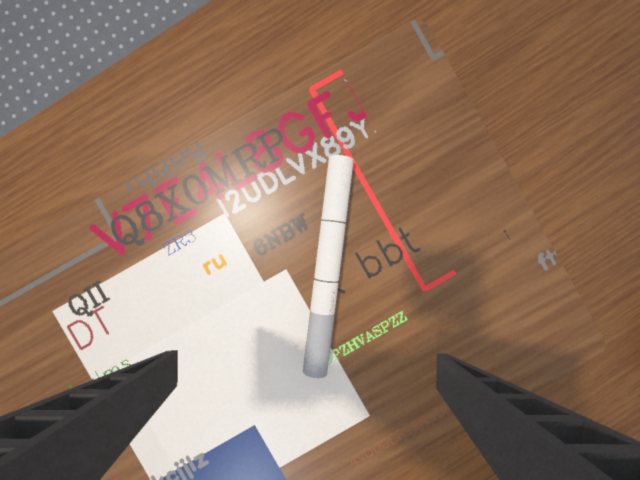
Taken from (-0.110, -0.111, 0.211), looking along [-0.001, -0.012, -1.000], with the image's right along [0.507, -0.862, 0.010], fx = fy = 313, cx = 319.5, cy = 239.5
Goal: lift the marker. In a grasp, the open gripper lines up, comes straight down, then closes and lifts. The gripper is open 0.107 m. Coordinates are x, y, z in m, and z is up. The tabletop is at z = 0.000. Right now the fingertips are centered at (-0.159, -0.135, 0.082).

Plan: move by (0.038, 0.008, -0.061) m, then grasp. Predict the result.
The fingers miss it, and close on air.

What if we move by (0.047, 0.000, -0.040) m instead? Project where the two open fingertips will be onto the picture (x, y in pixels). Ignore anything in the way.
(254, 262) and (451, 265)

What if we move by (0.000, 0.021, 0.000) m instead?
(132, 342) and (392, 345)

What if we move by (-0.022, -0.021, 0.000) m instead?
(195, 439) and (452, 441)

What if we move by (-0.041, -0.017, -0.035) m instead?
(195, 424) and (399, 426)
